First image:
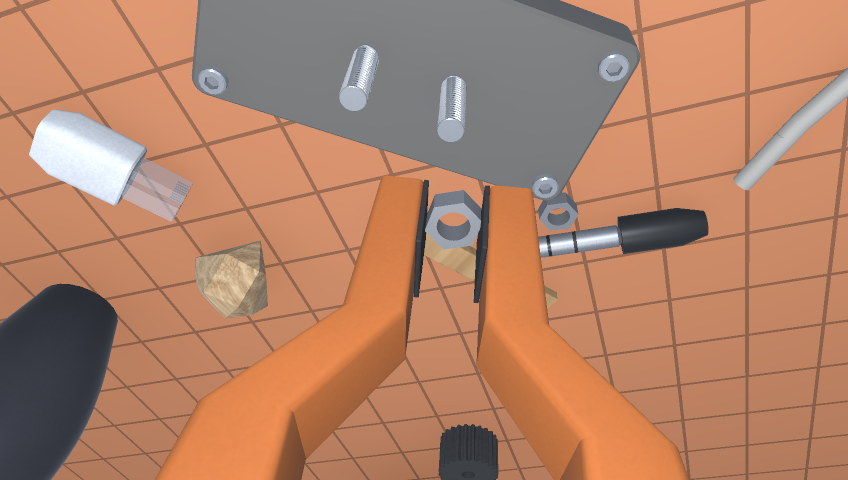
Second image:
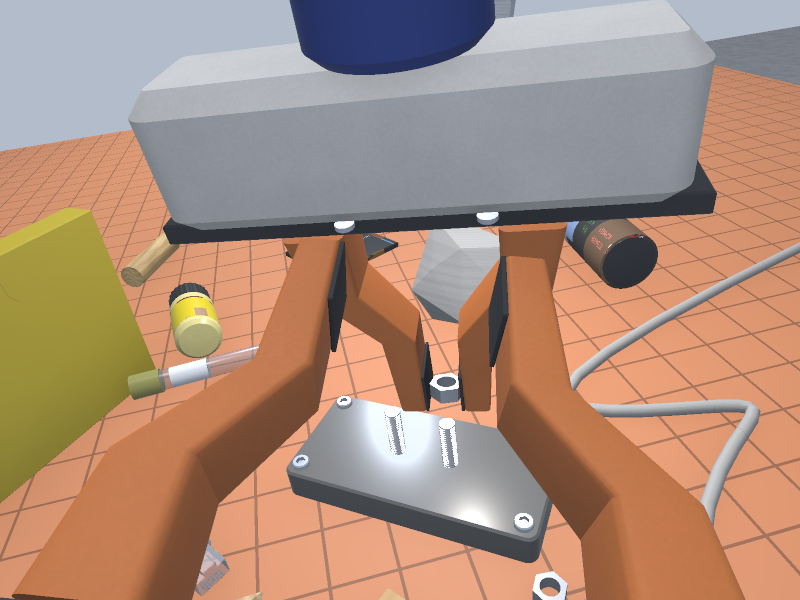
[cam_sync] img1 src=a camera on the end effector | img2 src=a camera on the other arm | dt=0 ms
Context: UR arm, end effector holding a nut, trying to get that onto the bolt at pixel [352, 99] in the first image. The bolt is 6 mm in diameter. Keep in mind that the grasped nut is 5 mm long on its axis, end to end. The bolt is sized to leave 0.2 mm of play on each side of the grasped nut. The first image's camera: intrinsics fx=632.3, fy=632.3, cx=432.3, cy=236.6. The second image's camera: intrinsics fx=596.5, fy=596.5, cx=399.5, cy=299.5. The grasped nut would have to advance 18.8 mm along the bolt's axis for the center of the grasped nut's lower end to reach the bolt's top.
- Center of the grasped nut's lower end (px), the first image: [453, 212]
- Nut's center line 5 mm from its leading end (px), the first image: [453, 226]
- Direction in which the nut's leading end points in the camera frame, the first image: [0.04, -0.56, 0.83]
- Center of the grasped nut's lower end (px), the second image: [447, 395]
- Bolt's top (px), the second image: [392, 411]
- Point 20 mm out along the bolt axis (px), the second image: [385, 368]
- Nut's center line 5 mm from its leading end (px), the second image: [446, 382]
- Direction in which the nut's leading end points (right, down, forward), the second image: [0.07, 0.91, 0.41]
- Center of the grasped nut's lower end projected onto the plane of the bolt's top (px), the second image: [450, 437]
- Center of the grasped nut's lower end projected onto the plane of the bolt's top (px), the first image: [456, 158]

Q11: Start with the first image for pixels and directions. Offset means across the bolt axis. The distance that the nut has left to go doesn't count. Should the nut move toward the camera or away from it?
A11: toward

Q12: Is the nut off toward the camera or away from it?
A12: away

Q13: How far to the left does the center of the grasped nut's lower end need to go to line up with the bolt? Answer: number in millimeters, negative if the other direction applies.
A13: 23.6

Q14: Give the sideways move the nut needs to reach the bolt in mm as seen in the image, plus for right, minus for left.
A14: -23.6 mm

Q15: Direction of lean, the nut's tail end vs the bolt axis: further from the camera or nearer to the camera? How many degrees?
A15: 7° nearer

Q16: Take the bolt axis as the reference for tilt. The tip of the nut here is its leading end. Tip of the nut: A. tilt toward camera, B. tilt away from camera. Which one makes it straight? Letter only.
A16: A

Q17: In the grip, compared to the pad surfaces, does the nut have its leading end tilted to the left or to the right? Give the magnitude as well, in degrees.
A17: 2° left

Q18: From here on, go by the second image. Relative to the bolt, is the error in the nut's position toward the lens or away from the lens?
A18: Toward the lens

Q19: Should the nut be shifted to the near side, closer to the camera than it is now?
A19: No

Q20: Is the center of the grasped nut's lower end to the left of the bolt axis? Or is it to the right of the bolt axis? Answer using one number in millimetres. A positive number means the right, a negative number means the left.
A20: 19.4
